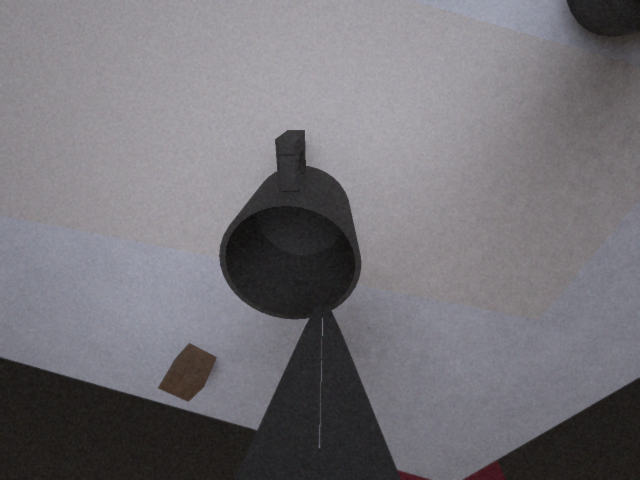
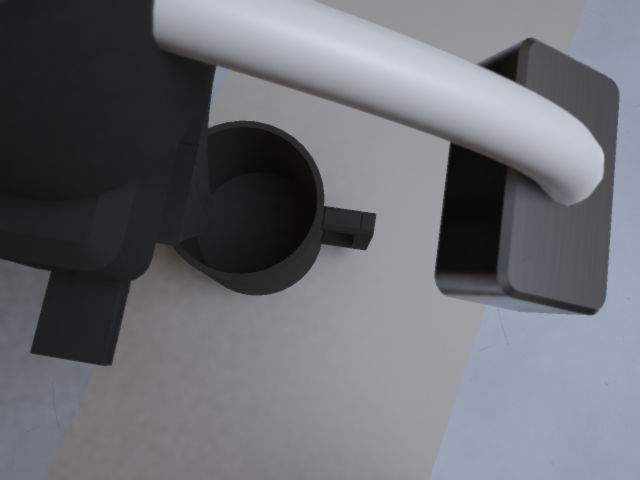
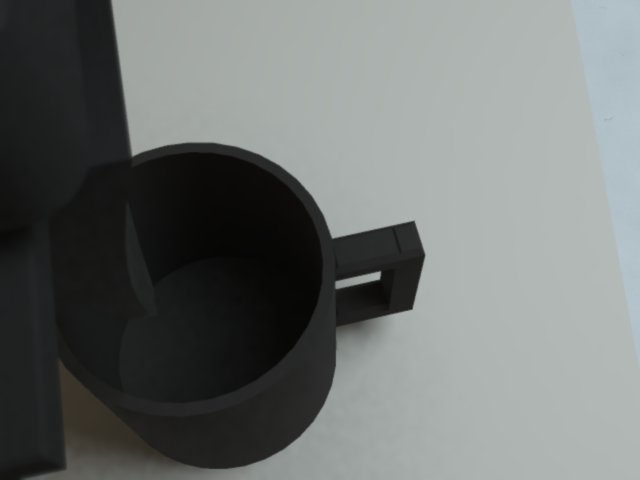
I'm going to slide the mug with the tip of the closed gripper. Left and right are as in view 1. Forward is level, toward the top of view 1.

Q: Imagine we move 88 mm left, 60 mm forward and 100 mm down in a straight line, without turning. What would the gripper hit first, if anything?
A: The mug
